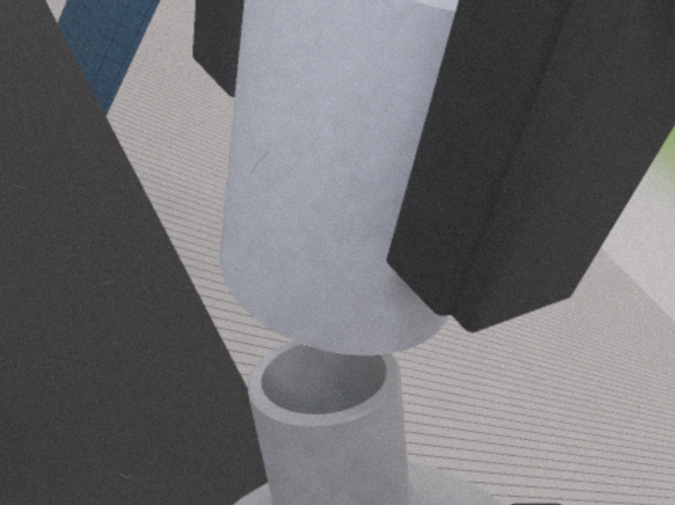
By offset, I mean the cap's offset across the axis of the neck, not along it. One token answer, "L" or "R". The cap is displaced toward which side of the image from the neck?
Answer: R
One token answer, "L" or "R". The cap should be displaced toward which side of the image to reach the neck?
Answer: L
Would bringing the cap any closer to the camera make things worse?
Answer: Yes
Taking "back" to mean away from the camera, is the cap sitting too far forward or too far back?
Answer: too far forward
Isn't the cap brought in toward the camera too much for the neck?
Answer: Yes
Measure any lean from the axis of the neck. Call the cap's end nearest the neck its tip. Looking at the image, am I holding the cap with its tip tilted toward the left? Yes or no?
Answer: Yes
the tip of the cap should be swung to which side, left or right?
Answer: right
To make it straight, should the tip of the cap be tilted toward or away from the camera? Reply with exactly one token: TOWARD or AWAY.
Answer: TOWARD
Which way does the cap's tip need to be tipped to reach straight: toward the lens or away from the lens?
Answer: Toward the lens, by 11°.
